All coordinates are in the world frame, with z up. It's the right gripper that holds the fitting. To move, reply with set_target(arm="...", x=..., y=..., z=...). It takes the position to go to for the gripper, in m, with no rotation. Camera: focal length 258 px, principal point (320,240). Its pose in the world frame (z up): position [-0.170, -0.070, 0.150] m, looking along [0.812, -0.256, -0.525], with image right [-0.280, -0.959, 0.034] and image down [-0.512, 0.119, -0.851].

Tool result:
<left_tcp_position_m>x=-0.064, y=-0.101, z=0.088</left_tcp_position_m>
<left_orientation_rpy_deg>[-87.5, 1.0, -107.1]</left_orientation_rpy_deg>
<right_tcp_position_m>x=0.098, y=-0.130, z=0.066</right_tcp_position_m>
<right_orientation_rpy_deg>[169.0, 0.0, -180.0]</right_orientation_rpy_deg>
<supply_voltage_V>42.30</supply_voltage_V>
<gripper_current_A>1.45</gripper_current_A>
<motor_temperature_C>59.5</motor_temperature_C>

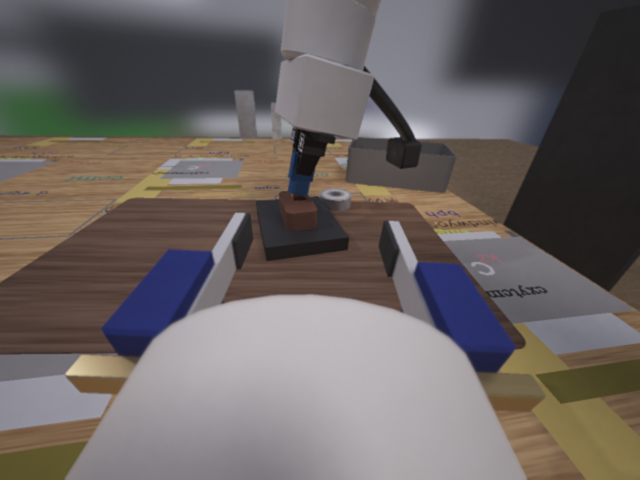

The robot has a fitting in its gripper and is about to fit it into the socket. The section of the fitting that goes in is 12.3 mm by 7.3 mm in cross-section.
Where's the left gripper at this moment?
x=-0.064, y=-0.101, z=0.088
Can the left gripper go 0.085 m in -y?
set_target(arm="left", x=-0.064, y=-0.186, z=0.088)
